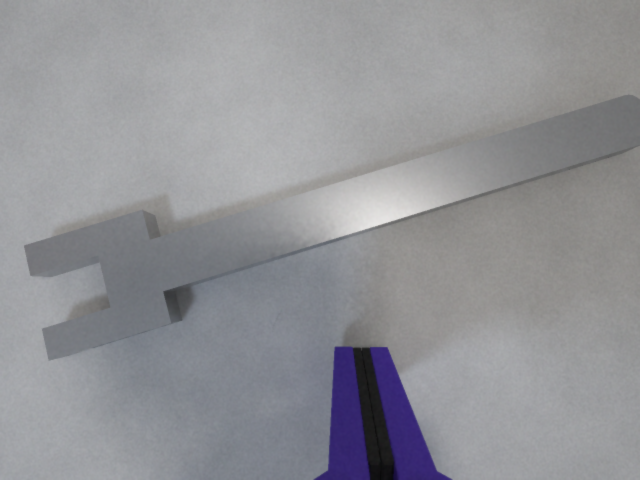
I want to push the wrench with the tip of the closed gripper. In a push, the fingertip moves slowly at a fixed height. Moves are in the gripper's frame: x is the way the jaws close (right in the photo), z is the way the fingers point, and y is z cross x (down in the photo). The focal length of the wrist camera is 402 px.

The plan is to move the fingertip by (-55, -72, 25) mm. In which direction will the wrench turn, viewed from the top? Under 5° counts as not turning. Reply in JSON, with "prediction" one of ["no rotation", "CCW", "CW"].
{"prediction": "CW"}

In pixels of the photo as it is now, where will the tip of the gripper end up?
(181, 114)

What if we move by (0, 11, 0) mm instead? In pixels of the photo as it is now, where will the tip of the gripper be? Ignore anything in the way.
(359, 402)
